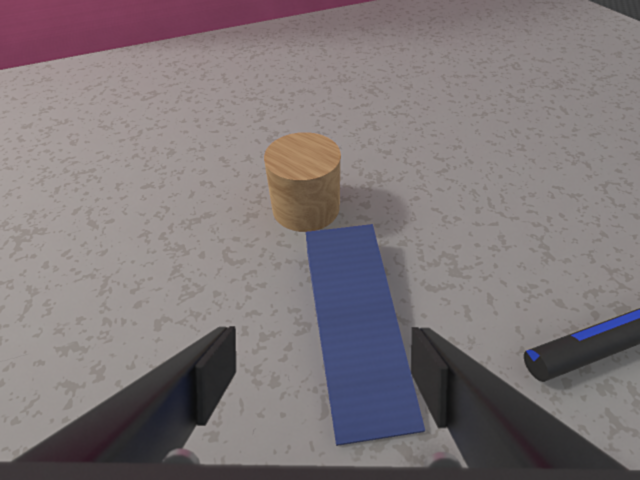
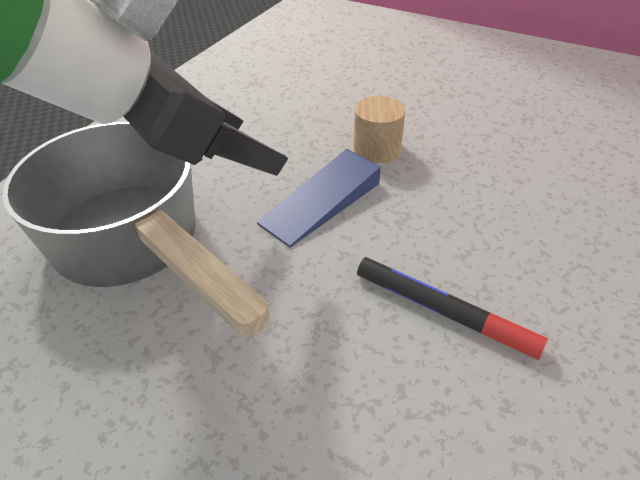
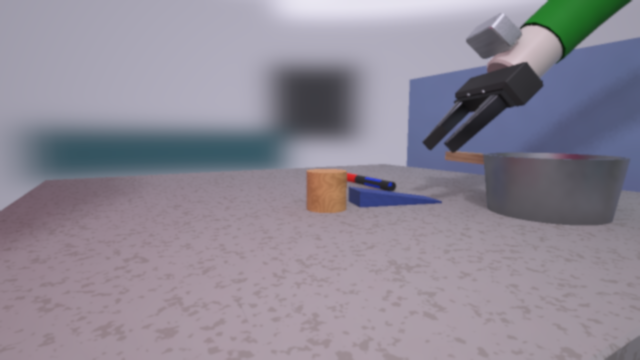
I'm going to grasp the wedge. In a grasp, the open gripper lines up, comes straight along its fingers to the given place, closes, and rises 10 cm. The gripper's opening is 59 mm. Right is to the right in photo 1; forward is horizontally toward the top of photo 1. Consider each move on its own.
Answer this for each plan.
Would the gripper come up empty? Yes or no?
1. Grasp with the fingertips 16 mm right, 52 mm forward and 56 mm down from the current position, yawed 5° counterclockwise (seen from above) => Yes
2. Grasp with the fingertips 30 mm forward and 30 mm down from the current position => Yes
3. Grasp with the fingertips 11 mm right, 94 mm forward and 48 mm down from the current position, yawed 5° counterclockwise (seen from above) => Yes
